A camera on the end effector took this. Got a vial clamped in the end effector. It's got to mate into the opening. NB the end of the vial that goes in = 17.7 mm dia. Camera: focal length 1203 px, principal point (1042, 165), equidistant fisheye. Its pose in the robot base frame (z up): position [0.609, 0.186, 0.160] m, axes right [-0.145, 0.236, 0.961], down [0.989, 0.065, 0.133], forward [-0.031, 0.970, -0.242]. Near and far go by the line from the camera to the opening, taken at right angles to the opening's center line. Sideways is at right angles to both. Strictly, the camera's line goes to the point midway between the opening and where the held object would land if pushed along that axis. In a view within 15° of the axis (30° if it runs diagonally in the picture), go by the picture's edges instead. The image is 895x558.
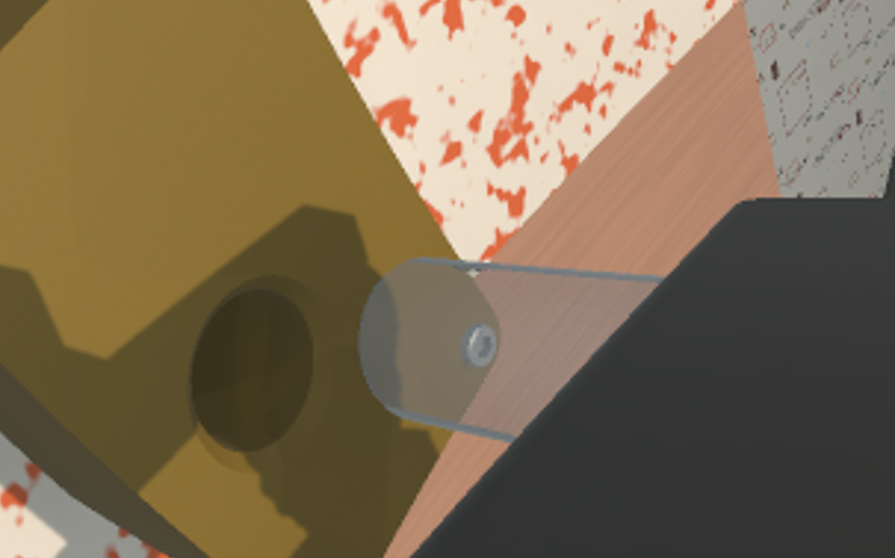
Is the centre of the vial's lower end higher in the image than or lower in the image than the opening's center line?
Higher

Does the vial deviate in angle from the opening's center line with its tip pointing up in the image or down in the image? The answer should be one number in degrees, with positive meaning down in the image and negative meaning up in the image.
4

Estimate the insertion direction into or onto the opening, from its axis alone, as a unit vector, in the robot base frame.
[0.00, 0.00, -1.00]

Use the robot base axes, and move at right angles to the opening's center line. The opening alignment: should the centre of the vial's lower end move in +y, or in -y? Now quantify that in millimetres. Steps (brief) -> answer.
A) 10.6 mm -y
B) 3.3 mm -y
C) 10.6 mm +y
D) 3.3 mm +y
Move down in the image ≈ 9.3 mm, along [0.96, -0.29, 0.00]
Move away from the camera ≈ -8.2 mm, along [0.29, 0.96, 0.00]
y: 9.3 × -0.29 + -8.2 × 0.96 = -10.6 mm
Answer: A

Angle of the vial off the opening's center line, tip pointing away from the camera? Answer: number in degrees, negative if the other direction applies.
11

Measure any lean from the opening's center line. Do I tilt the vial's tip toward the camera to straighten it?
Yes.

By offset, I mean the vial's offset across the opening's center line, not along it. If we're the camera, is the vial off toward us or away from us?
away from us

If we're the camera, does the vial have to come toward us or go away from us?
toward us

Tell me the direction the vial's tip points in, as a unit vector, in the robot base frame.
[0.12, 0.16, -0.98]

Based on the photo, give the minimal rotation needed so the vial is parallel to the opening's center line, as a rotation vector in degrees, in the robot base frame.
[-9, 7, 0]
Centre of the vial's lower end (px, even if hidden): (418, 338)
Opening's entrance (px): (265, 375)
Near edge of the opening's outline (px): (205, 356)
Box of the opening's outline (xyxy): [201, 292, 323, 457]
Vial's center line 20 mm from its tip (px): (541, 357)
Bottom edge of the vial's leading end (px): (401, 409)
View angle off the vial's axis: 38 degrees
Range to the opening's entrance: 13.9 cm
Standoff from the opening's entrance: 13.6 mm
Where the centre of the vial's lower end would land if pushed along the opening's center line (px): (336, 313)
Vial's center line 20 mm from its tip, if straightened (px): (560, 379)
